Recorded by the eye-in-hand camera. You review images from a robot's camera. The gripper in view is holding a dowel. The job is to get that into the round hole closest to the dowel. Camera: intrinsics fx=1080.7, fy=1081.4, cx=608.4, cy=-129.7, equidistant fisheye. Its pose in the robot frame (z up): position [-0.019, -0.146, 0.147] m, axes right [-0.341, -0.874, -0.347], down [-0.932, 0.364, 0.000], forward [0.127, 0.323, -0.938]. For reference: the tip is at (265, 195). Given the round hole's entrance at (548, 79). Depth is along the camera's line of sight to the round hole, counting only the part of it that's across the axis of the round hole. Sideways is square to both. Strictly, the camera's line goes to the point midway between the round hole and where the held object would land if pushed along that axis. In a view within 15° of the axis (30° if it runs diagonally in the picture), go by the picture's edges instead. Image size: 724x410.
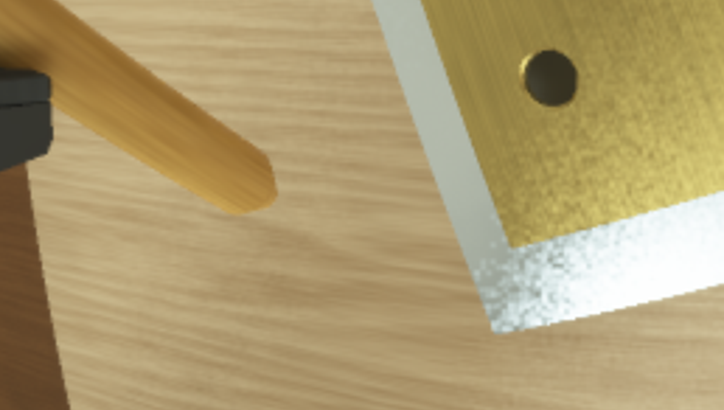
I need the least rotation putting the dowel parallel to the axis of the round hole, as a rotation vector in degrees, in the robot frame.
[-12, -32, 0]

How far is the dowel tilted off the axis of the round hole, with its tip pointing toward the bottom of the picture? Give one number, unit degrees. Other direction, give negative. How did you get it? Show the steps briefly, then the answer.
Tip at (265, 195)
30 mm back along its center line: (69, 64)
If it were straight, that would be at (41, 281)
The difference has a component of 192.6 px toward the top of the picture
At about 12.61 px/mm, that's 192.6 / 12.61 = 15.3 mm
Its tail end leans asin(15.3 / 30) = 31° that way, so its tip points toward the bottom of the picture
Final answer: 31

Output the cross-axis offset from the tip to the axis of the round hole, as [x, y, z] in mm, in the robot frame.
[-0.4, 0.8, 0.0]

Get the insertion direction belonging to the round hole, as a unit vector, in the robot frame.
[0.00, 0.00, -1.00]

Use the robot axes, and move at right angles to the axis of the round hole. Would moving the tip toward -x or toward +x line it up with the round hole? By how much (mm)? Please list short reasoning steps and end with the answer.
Move toward the bottom of the picture ≈ 0.4 mm, along [-1.00, -0.08, 0.00]
Move away from the viewer ≈ 0.8 mm, along [-0.08, 1.00, 0.00]
x: 0.4 × -1.0 + 0.8 × -0.08 = -0.5 mm
Final answer: -x, 0.5 mm
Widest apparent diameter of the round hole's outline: 58 px
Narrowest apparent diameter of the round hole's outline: 52 px
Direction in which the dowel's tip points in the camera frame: [0.29, 0.56, 0.77]
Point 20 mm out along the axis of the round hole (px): (492, 103)
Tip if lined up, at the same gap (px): (261, 200)
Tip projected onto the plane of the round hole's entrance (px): (552, 75)
